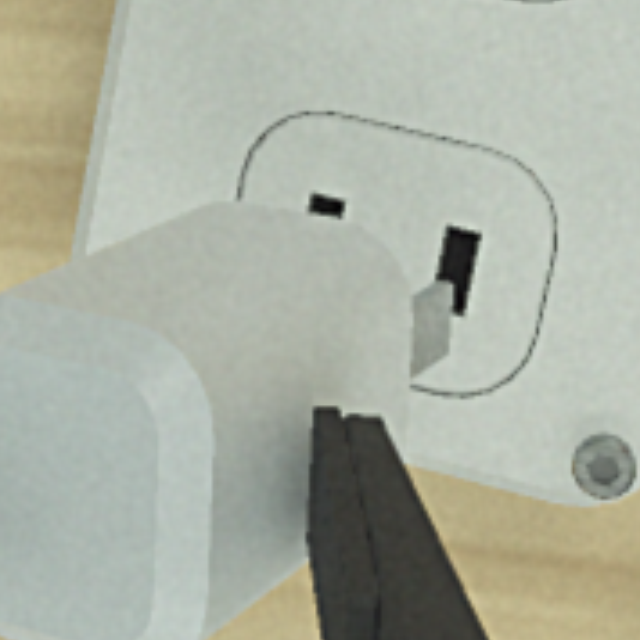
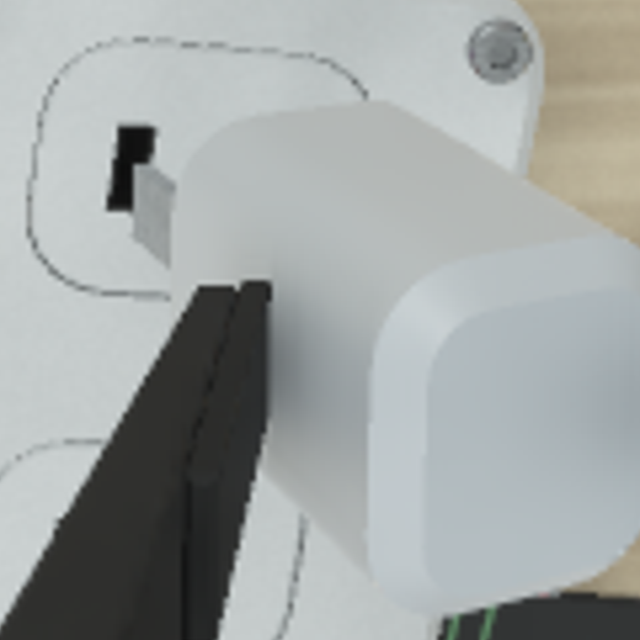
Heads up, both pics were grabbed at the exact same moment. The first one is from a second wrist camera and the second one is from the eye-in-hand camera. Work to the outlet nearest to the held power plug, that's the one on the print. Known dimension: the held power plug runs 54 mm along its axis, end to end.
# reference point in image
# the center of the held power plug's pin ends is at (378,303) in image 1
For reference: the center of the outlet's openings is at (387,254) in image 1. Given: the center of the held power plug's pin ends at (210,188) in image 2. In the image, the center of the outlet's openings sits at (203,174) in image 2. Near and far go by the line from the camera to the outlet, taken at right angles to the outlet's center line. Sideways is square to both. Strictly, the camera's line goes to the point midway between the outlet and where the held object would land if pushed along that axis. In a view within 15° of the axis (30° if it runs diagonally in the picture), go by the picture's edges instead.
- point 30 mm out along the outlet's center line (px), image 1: (330,344)
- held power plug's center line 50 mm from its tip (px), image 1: (80,476)
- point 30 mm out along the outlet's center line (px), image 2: (255,311)
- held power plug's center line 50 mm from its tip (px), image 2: (508,415)
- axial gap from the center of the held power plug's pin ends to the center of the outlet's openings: 9.0 mm
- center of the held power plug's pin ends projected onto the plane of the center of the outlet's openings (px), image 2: (196,152)
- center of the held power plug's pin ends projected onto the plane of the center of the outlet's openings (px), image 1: (393,278)
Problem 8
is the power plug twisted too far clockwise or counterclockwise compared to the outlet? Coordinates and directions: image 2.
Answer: counterclockwise
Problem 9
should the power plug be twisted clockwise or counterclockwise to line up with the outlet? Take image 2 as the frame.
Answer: clockwise
